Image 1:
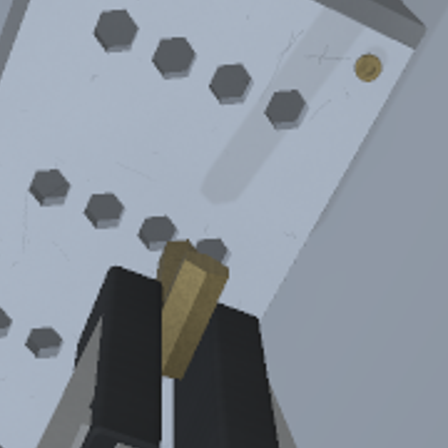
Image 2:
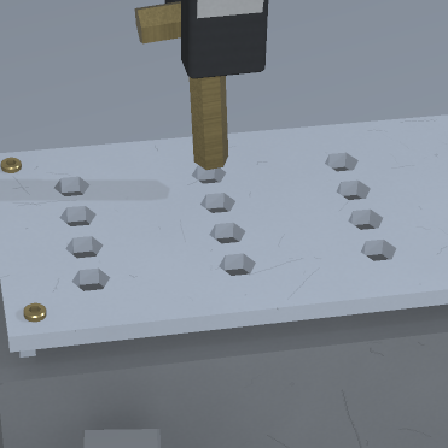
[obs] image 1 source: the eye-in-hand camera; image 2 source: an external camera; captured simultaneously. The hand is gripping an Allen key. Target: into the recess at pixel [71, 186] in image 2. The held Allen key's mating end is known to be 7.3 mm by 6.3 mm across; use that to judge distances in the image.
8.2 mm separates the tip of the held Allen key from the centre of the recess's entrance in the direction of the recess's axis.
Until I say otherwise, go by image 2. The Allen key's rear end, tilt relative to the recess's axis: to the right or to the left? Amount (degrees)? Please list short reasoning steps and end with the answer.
Tip at (211, 160)
10 mm back along its center line: (209, 122)
If it were straight, that would be at (212, 119)
The difference has a component of 2.9 px to the left
At about 4.99 px/mm, that's 2.9 / 4.99 = 0.6 mm
Its rear end leans asin(0.6 / 10) = 3° that way, so its tip points to the right
So: 3 degrees left

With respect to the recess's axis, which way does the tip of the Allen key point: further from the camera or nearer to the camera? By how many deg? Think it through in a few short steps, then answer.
If it were straight, the Allen key would be seen about 54° from end-on
It's seen about 49° from end-on
Its rear end leans 54 - 49 = 5° nearer to the camera, so its tip points further from the camera
So: 5 degrees further

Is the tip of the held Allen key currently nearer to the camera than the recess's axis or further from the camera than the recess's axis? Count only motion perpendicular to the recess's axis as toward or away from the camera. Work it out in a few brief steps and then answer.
Image 2: tip at (211, 160), recess at (71, 186)
Image 1: tip at (180, 257), recess at (286, 110)
Let g be the gap along the axis, d the offset away from image 2's camera, and s the offset to the right in image 2
s ≈ 28.7 mm
In image 2 it looks 4.3 mm out along the axis: 0.8 g + 0.59 d - 0.03 s = 4.3
In image 1 it looks -24.6 mm across the axis (right is positive): 0.59 d - 0.81 s = -24.6
Solving: g = 8.1 mm, d = -2.3 mm
So: Nearer

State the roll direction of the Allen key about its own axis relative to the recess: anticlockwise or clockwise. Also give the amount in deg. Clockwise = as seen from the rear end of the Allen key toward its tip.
2 degrees anticlockwise
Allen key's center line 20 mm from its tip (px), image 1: (175, 300)
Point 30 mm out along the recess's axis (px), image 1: (308, 174)
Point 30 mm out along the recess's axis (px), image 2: (66, 62)
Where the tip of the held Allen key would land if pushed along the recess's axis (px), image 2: (210, 192)
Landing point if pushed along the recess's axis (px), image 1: (179, 237)

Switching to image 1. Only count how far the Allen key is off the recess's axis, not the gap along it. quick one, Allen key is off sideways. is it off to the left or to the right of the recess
to the left

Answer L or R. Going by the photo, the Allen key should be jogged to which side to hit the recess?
R

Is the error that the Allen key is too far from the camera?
Yes

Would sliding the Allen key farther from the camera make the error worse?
Yes
